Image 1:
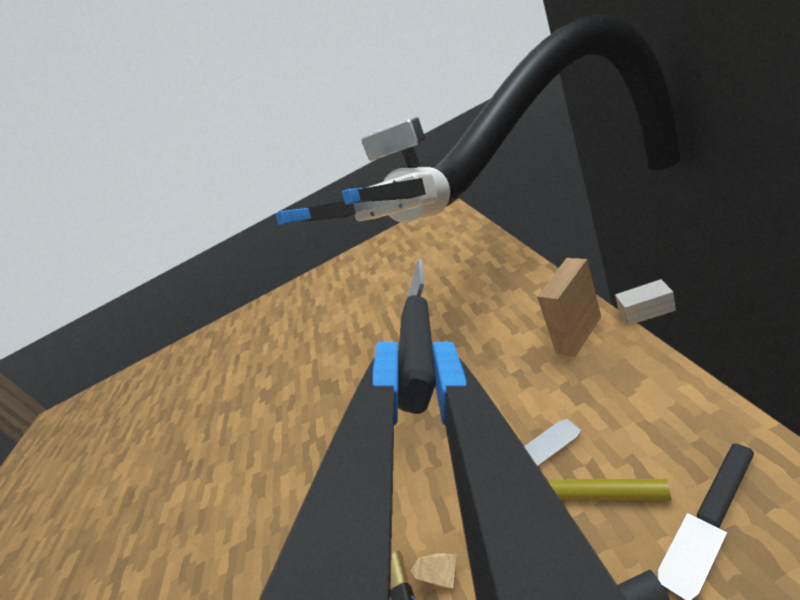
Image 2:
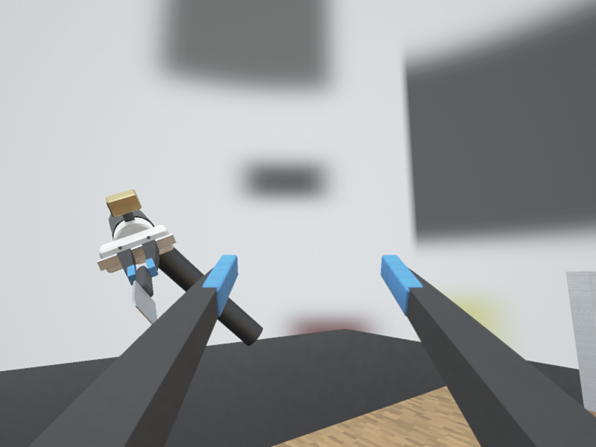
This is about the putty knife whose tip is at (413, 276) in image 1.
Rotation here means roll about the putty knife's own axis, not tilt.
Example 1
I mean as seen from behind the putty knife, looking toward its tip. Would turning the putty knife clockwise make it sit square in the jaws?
No
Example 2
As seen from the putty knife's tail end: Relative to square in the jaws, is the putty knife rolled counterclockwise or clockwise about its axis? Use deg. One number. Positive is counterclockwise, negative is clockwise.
-15.7
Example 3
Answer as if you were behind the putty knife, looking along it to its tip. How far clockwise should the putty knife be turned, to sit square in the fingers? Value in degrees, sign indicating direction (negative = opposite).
-15.7
